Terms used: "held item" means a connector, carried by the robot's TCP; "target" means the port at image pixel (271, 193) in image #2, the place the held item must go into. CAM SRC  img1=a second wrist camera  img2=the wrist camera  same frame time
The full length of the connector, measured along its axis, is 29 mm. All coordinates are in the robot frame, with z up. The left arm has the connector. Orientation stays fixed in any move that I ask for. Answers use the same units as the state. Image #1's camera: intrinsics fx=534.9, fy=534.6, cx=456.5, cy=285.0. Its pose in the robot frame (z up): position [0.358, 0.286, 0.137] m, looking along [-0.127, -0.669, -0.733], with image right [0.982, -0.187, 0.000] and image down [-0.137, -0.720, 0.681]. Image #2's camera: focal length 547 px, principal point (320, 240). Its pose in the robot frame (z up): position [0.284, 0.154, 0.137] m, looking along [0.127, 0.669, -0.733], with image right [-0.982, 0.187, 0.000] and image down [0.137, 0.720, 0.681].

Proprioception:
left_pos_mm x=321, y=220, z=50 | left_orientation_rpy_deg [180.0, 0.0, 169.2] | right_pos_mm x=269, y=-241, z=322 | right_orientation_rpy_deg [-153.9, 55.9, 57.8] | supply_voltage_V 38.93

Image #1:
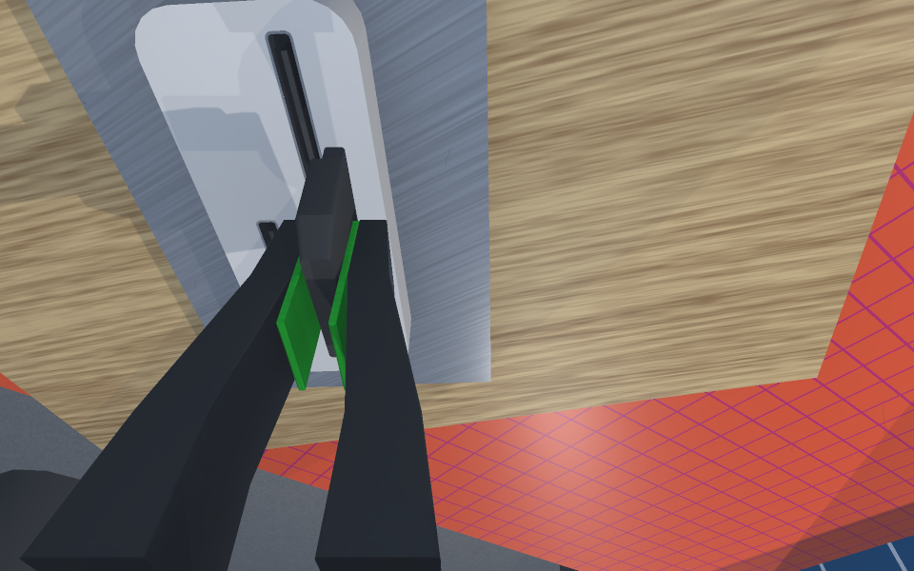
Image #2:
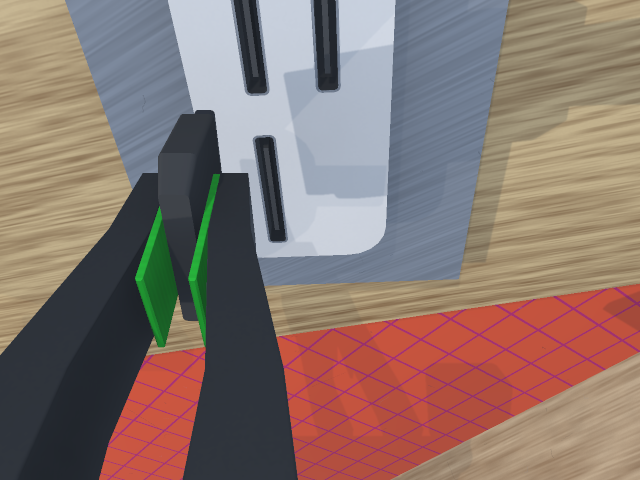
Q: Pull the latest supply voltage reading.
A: 38.93 V
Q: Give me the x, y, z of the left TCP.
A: x=321, y=220, z=50
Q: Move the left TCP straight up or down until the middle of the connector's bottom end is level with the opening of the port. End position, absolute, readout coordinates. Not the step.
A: x=321, y=220, z=34
